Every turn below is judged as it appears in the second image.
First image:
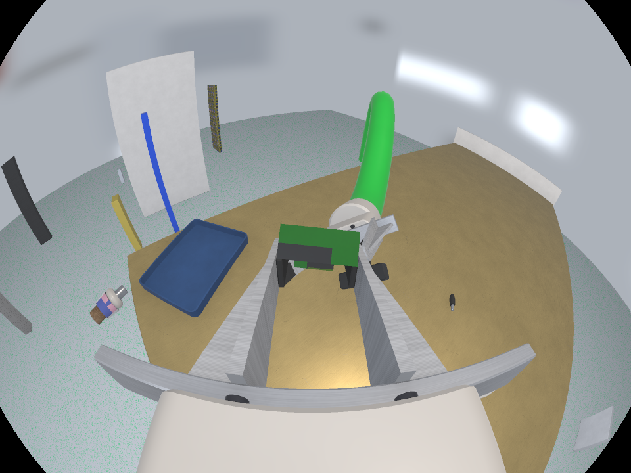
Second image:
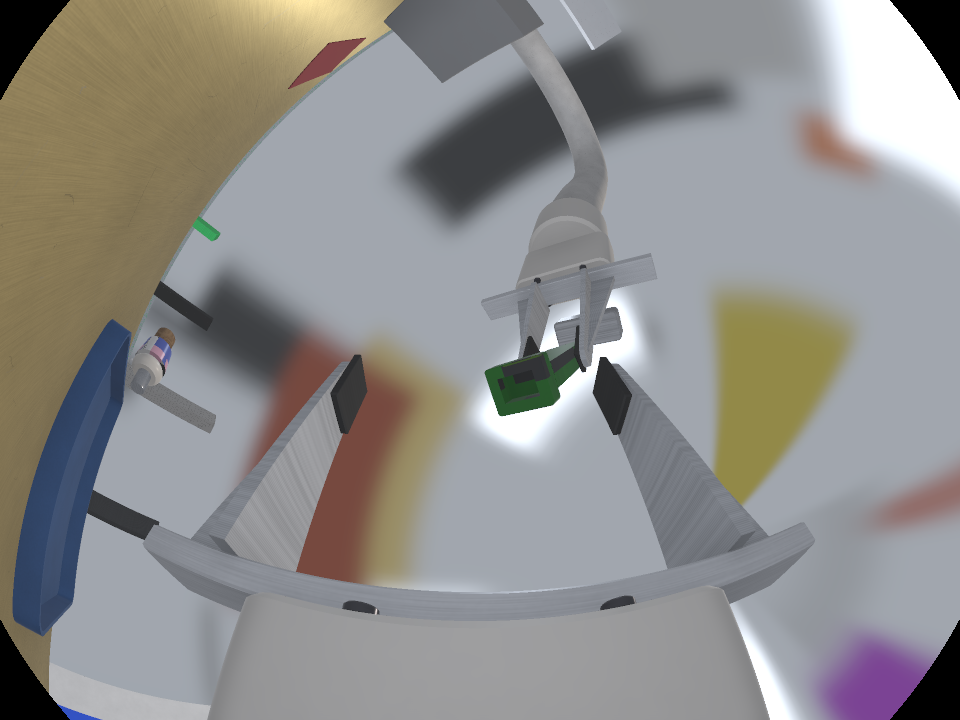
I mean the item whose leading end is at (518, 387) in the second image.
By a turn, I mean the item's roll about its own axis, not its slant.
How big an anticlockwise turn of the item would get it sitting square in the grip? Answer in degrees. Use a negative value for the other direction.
-5
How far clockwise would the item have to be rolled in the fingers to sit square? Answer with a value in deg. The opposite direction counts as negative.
5
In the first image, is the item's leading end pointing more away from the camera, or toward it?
Away
